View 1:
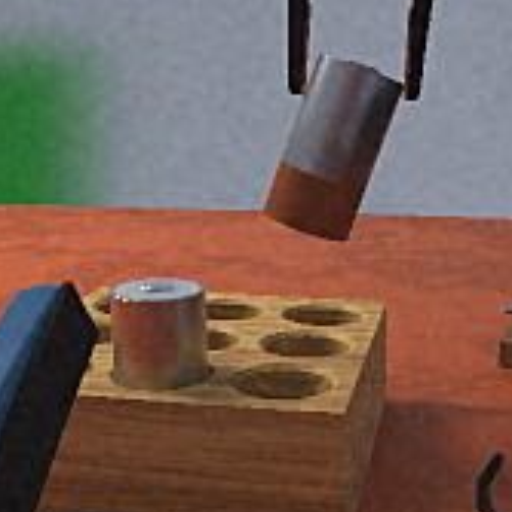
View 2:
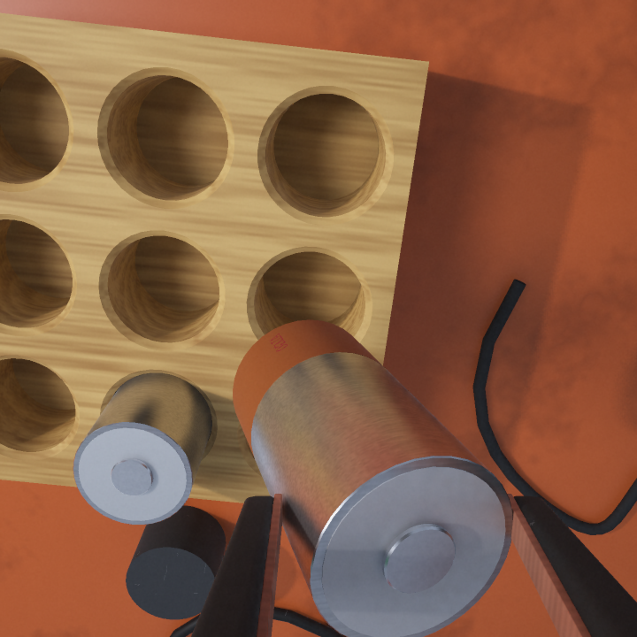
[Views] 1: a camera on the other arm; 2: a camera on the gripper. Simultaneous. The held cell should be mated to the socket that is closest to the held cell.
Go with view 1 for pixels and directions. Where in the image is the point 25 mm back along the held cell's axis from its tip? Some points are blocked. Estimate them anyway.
[327, 161]

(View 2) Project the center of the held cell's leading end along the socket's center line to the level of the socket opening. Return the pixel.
[308, 319]

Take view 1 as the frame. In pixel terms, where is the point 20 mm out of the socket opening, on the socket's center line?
[306, 292]

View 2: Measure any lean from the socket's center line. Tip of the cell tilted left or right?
Left

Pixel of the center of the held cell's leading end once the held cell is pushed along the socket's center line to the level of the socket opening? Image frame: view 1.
[305, 345]

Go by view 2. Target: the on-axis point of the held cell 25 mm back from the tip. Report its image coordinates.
[337, 438]

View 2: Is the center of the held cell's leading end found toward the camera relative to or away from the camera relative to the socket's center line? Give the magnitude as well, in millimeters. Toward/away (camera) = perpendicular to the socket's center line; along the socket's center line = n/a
Away, 3.5 mm

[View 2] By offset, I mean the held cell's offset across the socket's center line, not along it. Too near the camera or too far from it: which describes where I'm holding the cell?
Too far from it.

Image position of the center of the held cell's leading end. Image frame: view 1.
[305, 225]

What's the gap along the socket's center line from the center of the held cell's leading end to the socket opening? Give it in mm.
46.0 mm

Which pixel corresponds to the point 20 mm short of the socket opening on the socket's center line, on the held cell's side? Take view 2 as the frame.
[307, 332]

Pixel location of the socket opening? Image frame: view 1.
[306, 343]

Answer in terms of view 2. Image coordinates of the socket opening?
[309, 308]

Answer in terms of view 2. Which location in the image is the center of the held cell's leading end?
[302, 386]

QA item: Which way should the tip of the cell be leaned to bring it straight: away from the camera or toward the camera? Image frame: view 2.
The tip should be leaned 2° toward the camera.

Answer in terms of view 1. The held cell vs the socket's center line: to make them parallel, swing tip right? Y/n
Yes
